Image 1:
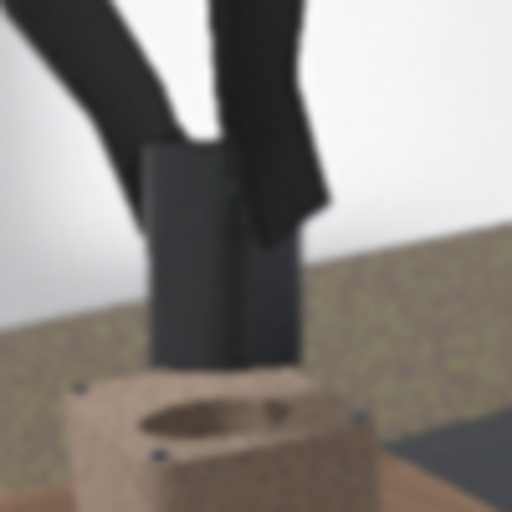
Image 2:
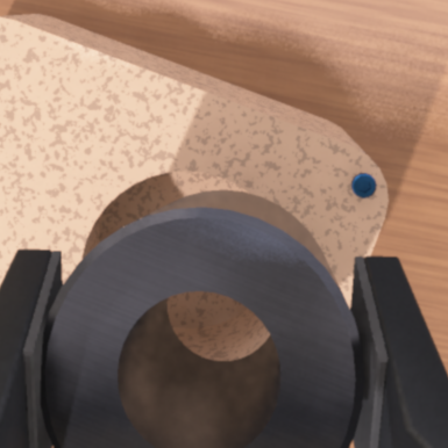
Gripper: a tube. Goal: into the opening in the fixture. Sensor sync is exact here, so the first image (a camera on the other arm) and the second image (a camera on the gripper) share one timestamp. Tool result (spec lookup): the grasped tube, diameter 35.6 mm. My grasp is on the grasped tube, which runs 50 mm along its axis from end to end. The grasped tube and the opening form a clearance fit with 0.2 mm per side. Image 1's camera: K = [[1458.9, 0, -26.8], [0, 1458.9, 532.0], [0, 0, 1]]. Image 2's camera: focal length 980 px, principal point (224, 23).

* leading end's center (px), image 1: (224, 365)
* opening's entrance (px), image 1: (214, 417)
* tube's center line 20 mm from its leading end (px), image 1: (224, 276)
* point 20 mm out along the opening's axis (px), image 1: (206, 333)
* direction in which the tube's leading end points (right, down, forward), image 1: [0.04, 0.98, 0.20]
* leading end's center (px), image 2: (222, 303)
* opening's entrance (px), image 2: (185, 275)
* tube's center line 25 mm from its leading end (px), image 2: (213, 332)
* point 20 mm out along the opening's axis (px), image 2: (180, 311)
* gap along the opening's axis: 13 mm
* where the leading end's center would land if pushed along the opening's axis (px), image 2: (222, 279)
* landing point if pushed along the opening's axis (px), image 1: (229, 422)

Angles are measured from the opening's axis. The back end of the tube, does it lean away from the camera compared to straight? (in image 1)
Yes

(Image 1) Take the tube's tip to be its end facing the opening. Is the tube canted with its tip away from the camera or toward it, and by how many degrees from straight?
Tip toward the camera, 7.8°

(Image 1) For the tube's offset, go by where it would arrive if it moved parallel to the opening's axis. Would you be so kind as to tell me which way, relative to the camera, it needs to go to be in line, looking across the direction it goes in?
Away from the camera

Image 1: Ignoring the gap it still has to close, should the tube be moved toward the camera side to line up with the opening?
No

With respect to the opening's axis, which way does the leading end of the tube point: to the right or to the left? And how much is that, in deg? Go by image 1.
4.8 degrees left

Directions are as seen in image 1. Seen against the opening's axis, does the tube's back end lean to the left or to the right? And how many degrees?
4.8 degrees right

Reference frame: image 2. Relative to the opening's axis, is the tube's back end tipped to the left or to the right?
left

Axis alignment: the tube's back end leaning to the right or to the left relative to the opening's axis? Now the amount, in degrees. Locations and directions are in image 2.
3.6 degrees left

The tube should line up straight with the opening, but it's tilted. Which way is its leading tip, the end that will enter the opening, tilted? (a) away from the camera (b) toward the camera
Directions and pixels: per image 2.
a

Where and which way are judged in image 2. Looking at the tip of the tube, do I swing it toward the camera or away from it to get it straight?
Toward
